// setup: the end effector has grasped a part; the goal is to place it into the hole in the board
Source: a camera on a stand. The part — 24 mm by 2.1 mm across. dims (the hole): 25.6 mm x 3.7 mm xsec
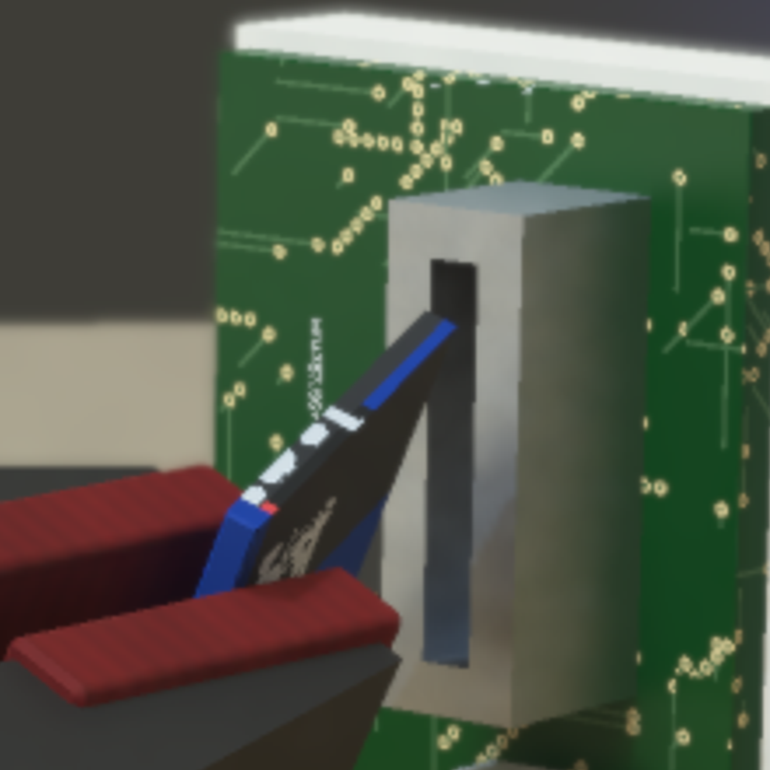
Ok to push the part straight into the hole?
Not yet. Swing the part's back end 17° toward the top of the picture and 11° further from the camera, pivoting on its leading end. Twist it 26° anticlockwise, as seen from its back end. Then guide it straight in.
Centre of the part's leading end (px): x=379, y=477
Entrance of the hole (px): x=450, y=464
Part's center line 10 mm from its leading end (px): x=319, y=540
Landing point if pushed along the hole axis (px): x=452, y=462
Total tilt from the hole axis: 21°
